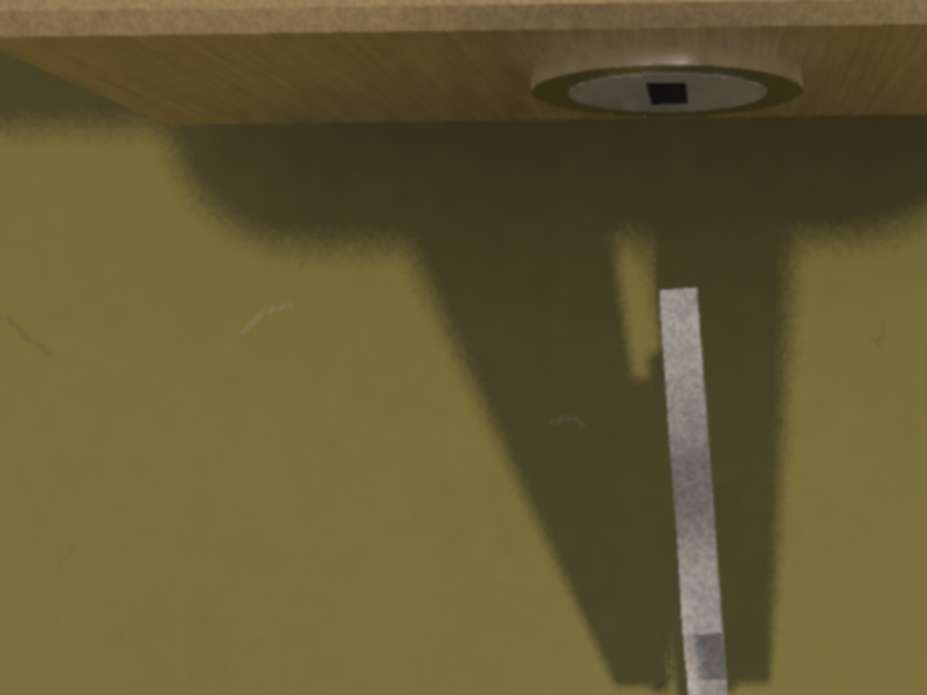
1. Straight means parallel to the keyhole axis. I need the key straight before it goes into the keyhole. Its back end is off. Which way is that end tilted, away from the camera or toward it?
Toward the camera.
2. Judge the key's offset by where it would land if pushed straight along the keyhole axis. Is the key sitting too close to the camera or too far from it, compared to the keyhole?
Too close
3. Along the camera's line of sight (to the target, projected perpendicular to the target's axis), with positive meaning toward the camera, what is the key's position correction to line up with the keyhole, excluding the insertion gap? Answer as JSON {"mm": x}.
{"mm": -8}
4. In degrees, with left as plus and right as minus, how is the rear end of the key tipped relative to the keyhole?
-3°
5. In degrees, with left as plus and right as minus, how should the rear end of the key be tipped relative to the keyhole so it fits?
+3°
